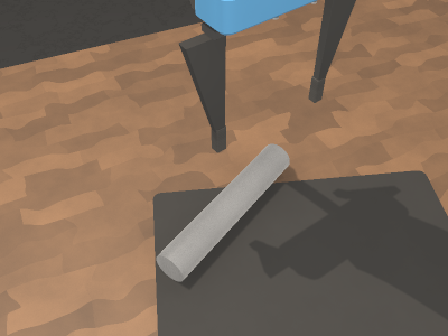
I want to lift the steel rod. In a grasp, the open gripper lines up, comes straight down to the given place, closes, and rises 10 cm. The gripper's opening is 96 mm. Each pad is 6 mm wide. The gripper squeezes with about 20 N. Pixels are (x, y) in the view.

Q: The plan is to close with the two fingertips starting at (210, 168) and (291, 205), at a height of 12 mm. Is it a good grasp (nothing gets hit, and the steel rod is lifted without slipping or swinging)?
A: No
